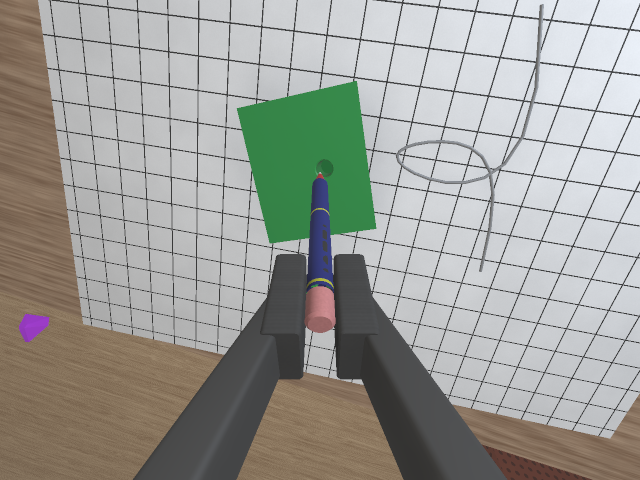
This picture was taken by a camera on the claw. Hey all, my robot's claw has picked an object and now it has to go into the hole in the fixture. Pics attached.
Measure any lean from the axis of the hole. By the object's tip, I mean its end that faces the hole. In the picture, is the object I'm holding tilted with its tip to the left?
Yes
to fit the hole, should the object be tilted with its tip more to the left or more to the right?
right
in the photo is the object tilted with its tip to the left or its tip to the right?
left
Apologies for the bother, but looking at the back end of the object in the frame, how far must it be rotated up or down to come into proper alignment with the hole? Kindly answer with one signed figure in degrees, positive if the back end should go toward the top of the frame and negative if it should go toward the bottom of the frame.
+15°
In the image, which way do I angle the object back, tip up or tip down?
Tip down
